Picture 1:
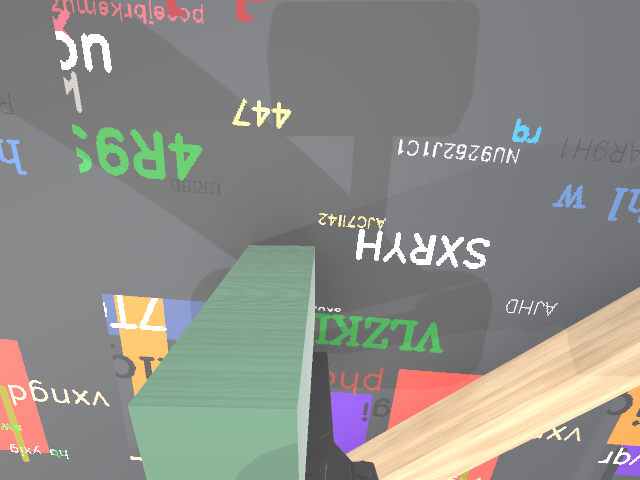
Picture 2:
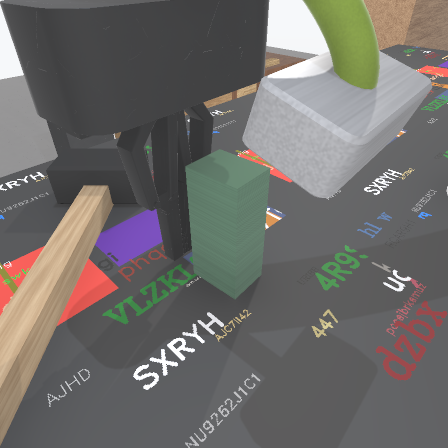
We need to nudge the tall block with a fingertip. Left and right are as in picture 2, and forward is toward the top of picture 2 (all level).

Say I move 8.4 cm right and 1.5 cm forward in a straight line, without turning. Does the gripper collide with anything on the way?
Yes
